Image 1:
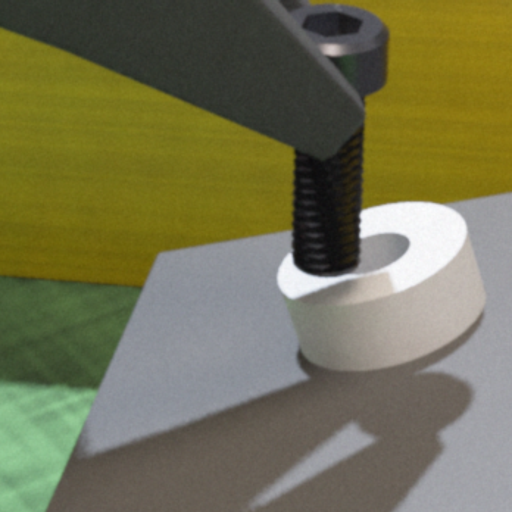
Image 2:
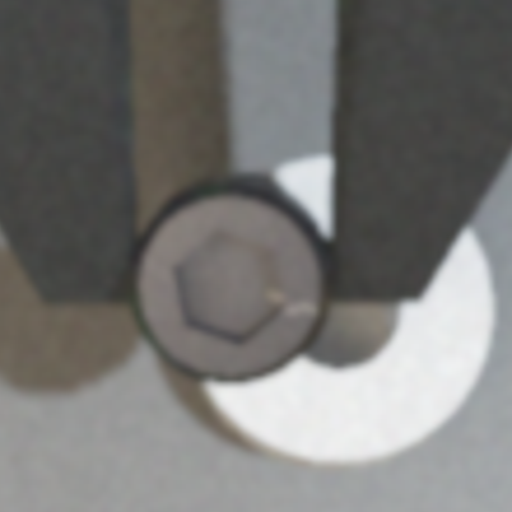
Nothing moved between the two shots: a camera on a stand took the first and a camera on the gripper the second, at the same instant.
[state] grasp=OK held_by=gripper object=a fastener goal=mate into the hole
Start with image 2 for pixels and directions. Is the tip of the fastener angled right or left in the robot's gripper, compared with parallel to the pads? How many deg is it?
right, 3°

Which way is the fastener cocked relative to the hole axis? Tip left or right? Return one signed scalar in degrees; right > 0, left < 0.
3

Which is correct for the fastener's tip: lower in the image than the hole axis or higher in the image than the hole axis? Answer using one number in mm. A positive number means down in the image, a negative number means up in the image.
-4.0

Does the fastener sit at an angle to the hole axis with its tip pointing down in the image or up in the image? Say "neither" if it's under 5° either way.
up

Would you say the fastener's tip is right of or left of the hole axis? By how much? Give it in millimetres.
left, 4.9 mm

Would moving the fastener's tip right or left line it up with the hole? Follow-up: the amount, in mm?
right, 4.9 mm
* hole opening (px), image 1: (371, 253)
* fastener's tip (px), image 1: (325, 263)
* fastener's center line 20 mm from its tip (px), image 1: (331, 44)
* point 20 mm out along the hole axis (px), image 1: (305, 46)
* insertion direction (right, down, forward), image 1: [0.27, 0.81, 0.52]
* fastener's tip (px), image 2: (250, 226)
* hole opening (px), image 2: (339, 307)
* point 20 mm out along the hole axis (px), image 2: (358, 245)
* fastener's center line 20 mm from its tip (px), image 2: (231, 281)
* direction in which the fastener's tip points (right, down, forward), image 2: [0.05, -0.25, 0.97]
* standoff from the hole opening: 2.9 mm
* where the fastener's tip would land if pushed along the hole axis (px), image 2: (250, 235)
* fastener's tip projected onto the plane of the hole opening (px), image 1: (335, 292)
